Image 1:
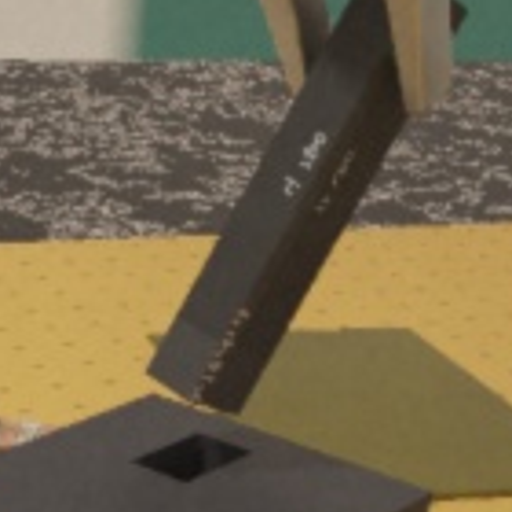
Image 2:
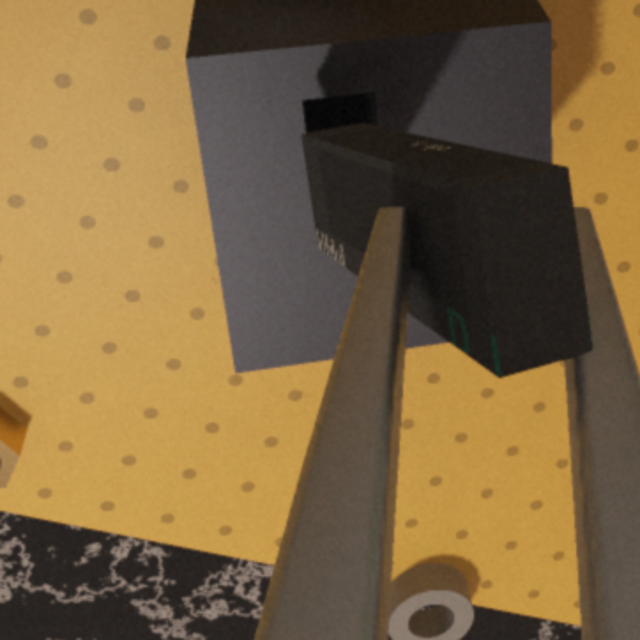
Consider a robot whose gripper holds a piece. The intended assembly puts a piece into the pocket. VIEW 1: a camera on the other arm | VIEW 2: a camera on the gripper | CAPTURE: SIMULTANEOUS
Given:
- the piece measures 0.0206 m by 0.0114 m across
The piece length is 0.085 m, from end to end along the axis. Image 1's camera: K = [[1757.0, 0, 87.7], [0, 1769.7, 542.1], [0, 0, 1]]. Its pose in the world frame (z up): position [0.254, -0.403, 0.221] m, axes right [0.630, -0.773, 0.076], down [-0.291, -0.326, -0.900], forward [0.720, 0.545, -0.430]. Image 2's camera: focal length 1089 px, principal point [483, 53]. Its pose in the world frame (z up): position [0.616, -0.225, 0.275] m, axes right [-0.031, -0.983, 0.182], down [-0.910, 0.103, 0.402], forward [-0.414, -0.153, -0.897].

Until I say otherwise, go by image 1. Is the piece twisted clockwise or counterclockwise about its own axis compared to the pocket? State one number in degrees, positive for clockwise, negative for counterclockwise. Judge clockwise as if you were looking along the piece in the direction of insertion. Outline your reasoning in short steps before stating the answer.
Across its tip, its midline runs from [170, 380] to [214, 409]
Matched to the pocket, that would run from [170, 380] to [214, 409]
So it's rolled about 0°
=> 0
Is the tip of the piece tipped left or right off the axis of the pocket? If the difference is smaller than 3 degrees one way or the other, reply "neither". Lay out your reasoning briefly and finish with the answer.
Tip at [191, 395]
50 mm back along its center line: [325, 156]
If it were straight, that would be at [220, 130]
The difference has a component of 108.9 px right
At about 5.55 px/mm, that's 108.9 / 5.55 = 19.6 mm
Its rear end leans asin(19.6 / 50) = 23° that way, so its tip points left
=> left
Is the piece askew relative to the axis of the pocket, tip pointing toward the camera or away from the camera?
toward
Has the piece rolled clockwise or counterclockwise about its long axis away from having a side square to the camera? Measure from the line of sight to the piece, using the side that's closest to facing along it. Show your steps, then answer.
Across its tip, its midline runs from [170, 380] to [214, 409]
Square to the camera, that would run from [165, 380] to [217, 409]
So it's rolled about 28° clockwise
=> clockwise
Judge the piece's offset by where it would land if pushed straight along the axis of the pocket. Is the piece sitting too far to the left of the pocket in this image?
Yes
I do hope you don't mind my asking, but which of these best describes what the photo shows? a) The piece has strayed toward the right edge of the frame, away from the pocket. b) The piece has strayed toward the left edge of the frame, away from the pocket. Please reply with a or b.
b
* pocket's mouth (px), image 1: [192, 456]
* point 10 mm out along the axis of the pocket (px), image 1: [197, 408]
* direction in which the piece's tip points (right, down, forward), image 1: [-0.48, 0.85, 0.24]
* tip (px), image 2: [340, 185]
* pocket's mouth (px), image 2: [343, 149]
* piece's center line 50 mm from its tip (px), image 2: [430, 225]
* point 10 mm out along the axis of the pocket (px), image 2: [347, 176]
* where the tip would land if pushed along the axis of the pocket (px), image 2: [336, 151]
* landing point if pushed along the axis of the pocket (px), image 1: [185, 454]
